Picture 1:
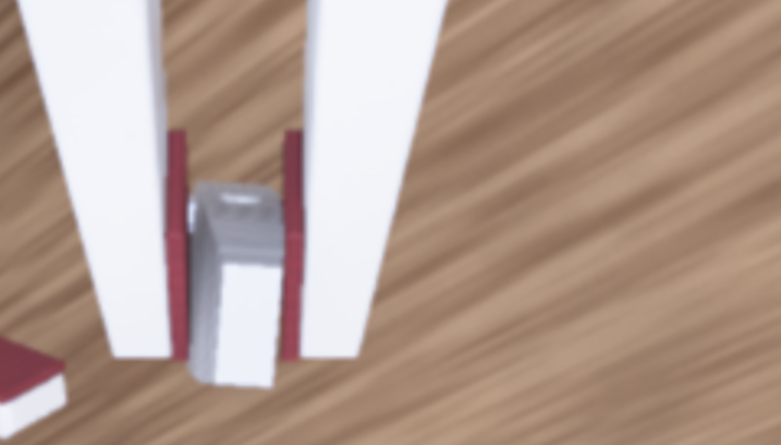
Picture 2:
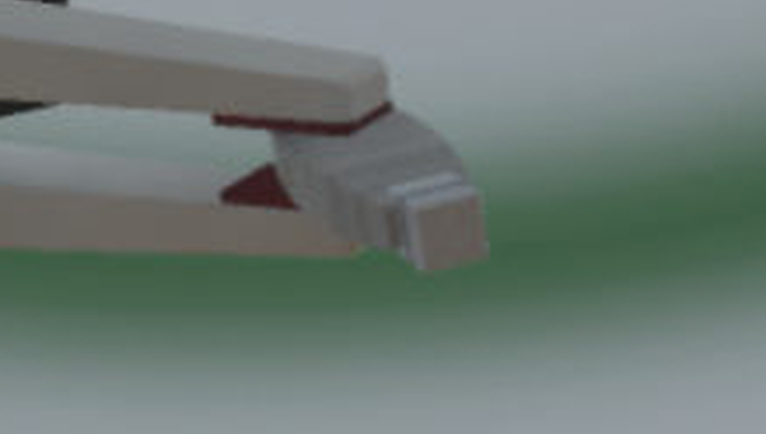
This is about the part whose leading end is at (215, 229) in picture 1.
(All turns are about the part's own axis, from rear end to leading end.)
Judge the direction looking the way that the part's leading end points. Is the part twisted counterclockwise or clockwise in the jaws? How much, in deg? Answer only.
Clockwise, 4.5°

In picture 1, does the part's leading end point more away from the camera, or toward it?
Away

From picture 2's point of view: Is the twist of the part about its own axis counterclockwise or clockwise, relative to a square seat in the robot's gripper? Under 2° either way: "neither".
Counterclockwise
